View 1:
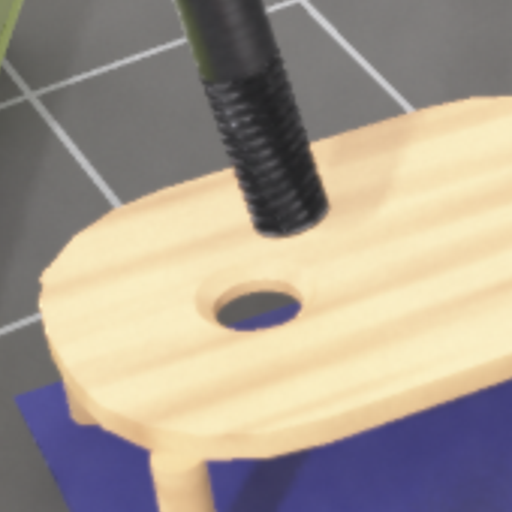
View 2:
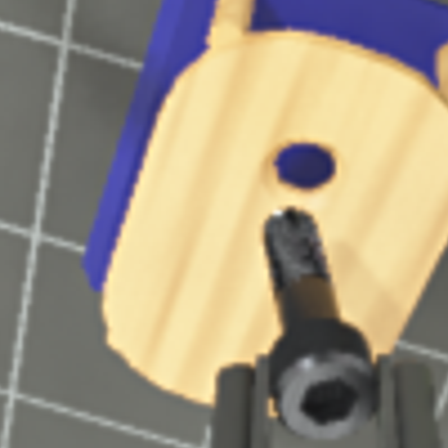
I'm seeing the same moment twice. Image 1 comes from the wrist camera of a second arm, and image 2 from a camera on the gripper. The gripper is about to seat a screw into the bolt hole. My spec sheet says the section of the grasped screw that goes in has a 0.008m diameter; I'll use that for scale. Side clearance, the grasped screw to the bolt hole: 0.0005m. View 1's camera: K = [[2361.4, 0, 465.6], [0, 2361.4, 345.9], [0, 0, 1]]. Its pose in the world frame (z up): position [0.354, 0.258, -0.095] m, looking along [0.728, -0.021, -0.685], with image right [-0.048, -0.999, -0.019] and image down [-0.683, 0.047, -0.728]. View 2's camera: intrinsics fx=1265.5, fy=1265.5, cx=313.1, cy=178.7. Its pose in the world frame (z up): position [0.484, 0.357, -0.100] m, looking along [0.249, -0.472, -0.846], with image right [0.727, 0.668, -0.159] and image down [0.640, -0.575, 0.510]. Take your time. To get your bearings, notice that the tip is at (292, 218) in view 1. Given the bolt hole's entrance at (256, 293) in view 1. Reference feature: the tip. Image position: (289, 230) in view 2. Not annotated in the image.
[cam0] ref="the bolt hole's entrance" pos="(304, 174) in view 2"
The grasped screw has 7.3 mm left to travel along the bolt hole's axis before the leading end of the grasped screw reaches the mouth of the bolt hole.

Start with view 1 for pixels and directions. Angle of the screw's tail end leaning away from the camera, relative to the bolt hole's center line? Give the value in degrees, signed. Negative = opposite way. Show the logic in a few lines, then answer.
If it were straight, the screw would be seen about 57° from end-on
It's seen about 63° from end-on
Its tail end leans 63 - 57 = 6° farther from the camera, so its tip points closer to the camera
Answer: 6
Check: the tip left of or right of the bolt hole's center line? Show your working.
Tip at (292, 218), bolt hole at (256, 293)
Gap along the axis ≈ 7.3 mm
Pushed straight in, it lands at (301, 280)
Its miss has a component of 46.3 px right
Scale that way ≈ 10.2 px/mm
Offset = 46.3 / 10.2 = 4.5 mm
Answer: Right
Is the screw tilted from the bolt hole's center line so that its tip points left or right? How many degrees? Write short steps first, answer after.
Tip at (292, 218)
20 mm back along its center line: (230, 35)
If it were straight, that would be at (266, 37)
The difference has a component of 35.9 px left
At about 10.9 px/mm, that's 35.9 / 10.9 = 3.3 mm
Its tail end leans asin(3.3 / 20) = 9° that way, so its tip points right
Answer: 9° right
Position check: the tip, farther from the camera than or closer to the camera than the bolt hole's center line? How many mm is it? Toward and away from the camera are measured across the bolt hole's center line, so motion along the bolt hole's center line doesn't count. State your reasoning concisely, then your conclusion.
View 1: tip at (292, 218), bolt hole at (256, 293)
View 2: tip at (289, 230), bolt hole at (304, 174)
Let g be the gap along the axis, d the offset away from view 1's camera, and s the offset to the right in view 1
s ≈ 4.5 mm
In view 1 it looks 6.7 mm out along the axis: 0.82 g + 0.57 d - 0.01 s = 6.7
In view 2 it looks -1.4 mm across the axis (right is positive): 0.85 d - 0.53 s = -1.4
Solving: g = 7.4 mm, d = 1.2 mm
Answer: 1.2 mm farther
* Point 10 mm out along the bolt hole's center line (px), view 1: (243, 208)
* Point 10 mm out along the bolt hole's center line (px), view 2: (301, 215)
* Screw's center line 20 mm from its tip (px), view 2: (308, 314)
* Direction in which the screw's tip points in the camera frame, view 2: [-0.14, -0.48, 0.87]
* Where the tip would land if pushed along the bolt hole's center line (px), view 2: (292, 200)
